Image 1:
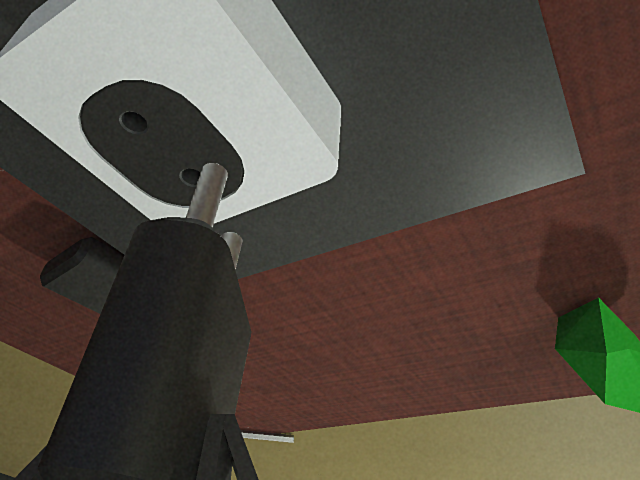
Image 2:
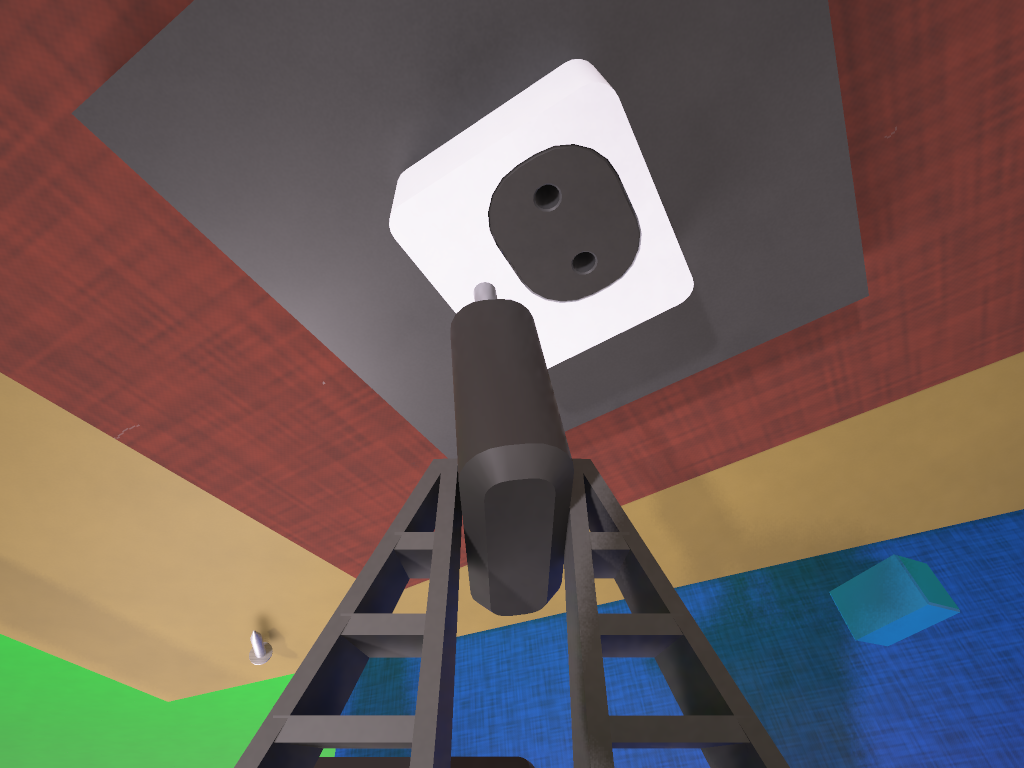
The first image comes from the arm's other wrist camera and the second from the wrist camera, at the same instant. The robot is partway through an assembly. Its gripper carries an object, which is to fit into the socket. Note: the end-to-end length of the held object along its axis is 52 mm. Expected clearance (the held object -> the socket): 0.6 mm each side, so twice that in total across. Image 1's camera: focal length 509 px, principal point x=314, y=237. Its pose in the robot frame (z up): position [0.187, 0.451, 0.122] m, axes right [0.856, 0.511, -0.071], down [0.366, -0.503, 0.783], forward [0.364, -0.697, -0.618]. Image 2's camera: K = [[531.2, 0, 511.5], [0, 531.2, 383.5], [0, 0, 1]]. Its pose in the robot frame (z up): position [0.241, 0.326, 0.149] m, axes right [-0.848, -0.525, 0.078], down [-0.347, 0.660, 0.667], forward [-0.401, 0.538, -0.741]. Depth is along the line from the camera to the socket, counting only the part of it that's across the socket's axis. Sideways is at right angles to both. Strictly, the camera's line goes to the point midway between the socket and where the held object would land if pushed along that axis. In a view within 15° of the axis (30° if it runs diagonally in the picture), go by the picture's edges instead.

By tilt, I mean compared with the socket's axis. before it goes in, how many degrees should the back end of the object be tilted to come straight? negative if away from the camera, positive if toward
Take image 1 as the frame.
+2.4°
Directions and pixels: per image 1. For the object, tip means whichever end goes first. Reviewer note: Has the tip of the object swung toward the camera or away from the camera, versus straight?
The tip has swung 2.4° toward the camera.
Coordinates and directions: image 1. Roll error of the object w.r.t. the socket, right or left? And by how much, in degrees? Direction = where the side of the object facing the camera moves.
right, 30.5°
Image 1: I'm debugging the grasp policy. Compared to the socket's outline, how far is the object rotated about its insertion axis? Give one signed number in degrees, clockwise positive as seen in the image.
30.5°
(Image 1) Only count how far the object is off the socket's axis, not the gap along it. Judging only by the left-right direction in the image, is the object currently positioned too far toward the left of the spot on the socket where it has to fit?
No
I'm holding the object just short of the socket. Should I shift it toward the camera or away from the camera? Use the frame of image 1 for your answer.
I should shift it away from the camera.
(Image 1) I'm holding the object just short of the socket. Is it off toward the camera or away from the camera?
It's off toward the camera.
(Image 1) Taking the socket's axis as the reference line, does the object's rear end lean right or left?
left
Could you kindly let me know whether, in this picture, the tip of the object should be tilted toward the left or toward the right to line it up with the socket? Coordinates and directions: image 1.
The tip should be tilted toward the left.
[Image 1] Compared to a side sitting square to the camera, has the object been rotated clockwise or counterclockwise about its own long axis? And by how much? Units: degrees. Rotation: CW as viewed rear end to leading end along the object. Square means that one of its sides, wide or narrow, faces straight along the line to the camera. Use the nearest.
counterclockwise, 19.0°
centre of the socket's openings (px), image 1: x=164, y=152
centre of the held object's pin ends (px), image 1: x=224, y=206
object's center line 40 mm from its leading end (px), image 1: x=161, y=426
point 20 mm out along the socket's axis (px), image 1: x=140, y=217
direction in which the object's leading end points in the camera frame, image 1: [0.11, -0.80, 0.59]
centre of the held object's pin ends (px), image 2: x=486, y=331
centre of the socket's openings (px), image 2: x=566, y=231
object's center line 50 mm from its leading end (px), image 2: x=517, y=541
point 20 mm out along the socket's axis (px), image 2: x=582, y=276
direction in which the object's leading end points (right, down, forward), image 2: [-0.12, -0.64, 0.76]
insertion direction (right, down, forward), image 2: [-0.08, -0.67, 0.74]
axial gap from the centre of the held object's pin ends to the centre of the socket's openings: 24 mm
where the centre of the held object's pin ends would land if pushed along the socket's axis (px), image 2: x=482, y=271
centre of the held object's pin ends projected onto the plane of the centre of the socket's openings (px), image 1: x=244, y=122
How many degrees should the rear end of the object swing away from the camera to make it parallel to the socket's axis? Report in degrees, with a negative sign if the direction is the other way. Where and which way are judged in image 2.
1.1
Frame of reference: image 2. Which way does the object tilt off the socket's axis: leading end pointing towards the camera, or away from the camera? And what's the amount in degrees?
away, 1.1°
